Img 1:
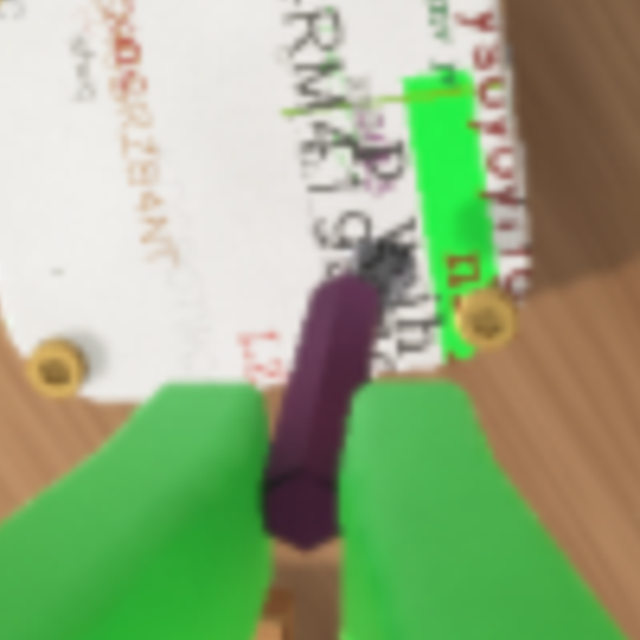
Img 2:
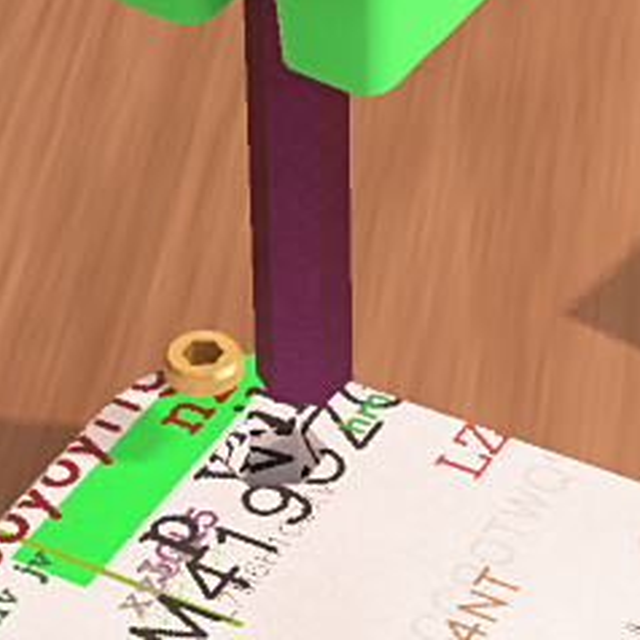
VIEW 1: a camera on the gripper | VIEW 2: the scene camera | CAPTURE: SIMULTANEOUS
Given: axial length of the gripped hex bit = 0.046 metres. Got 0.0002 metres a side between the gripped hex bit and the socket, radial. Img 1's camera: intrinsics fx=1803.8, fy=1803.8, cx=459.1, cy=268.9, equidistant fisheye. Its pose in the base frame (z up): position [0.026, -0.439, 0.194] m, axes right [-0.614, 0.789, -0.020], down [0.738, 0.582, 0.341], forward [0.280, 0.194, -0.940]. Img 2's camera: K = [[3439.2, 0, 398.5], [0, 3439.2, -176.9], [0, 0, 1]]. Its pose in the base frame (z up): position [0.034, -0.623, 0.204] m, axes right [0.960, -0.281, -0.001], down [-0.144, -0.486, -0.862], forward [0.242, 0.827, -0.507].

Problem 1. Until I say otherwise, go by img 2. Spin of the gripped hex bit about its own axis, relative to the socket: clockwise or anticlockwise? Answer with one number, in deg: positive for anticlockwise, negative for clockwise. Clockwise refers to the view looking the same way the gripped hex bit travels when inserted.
-8
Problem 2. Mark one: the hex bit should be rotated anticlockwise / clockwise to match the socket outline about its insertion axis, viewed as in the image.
anticlockwise
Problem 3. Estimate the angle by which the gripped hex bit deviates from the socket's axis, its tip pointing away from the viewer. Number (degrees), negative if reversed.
0
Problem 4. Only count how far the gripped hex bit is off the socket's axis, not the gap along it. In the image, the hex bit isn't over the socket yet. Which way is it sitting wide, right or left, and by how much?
Right, 2.7 mm
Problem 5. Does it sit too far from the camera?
No.
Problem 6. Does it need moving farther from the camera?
Yes.
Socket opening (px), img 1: (382,273)
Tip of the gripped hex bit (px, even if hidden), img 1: (345,305)
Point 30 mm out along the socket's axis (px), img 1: (363,385)
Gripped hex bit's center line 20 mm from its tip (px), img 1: (329,382)
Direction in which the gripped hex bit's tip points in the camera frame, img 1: [0.02, -0.34, 0.94]
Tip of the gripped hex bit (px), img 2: (304,381)
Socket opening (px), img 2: (273,452)
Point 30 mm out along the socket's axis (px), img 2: (265,160)
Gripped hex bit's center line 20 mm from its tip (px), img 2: (299,183)
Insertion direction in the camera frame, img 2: [0.00, 0.86, 0.51]
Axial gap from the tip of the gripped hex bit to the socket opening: 9.0 mm
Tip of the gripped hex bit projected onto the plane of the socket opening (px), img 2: (305,466)
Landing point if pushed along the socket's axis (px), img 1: (352,274)
